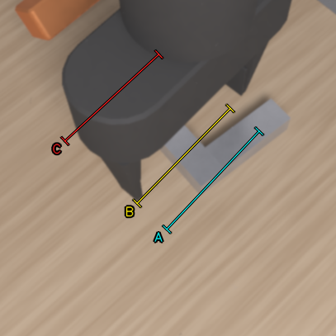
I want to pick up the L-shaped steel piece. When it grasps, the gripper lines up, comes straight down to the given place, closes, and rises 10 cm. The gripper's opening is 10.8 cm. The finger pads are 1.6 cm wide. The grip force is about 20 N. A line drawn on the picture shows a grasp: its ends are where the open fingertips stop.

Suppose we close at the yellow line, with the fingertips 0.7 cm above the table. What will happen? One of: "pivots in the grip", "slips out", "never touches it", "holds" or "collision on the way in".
holds
